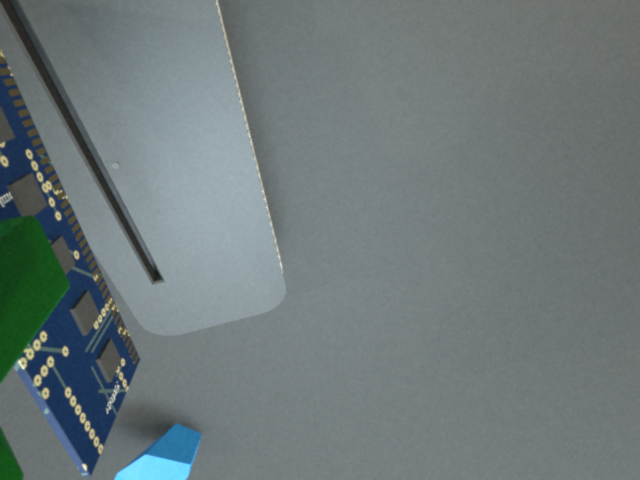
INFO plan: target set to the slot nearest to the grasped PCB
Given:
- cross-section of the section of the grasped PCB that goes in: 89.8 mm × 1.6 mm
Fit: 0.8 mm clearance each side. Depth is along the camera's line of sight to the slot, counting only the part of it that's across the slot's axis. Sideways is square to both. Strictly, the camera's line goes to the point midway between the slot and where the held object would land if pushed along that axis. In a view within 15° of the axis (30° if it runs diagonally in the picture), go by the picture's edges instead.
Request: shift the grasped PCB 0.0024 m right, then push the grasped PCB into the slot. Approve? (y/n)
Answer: No. Tilt the grasped PCB's tail end 14° right and 8° to the far side, pivoting on its leading end. Then make that move, and push it straight in.
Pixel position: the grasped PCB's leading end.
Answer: (71, 212)
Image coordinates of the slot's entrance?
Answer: (97, 169)
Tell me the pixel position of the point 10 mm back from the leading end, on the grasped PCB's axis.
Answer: (50, 230)
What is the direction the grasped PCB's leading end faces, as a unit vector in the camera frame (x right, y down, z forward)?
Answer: [-0.09, -0.44, 0.90]
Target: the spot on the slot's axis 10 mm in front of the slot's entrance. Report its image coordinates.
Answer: (91, 188)
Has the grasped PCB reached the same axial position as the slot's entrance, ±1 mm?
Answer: No
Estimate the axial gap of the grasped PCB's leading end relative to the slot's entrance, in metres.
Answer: 0.0219 m
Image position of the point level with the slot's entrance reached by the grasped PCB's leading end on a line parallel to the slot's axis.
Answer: (87, 165)
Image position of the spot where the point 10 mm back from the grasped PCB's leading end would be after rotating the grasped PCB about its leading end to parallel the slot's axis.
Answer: (61, 239)
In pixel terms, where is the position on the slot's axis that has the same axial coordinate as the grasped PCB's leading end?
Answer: (82, 216)
